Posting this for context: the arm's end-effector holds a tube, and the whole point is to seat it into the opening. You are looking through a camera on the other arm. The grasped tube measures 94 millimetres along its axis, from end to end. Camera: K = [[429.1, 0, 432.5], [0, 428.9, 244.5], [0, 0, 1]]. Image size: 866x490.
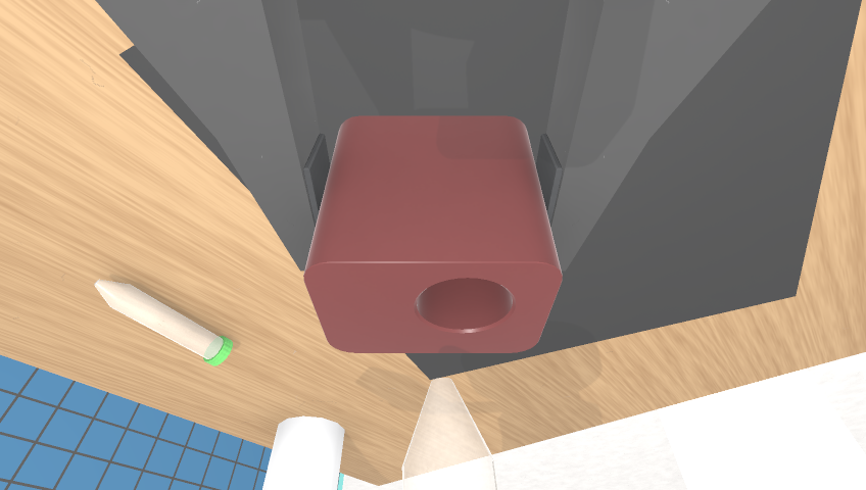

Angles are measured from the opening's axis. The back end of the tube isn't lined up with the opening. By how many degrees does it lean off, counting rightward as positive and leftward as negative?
+4°
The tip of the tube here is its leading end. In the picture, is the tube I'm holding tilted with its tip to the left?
Yes
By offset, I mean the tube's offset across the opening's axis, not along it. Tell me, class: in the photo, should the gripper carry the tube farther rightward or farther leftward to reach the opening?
It should carry it farther rightward.
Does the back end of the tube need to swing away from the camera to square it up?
No
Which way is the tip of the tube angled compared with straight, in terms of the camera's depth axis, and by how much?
Toward the camera, 6°
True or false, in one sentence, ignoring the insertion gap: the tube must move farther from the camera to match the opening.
False, it must not move farther from the camera.
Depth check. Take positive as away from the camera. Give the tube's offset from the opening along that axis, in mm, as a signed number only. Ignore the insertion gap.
+10.7
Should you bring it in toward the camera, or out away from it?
In toward the camera
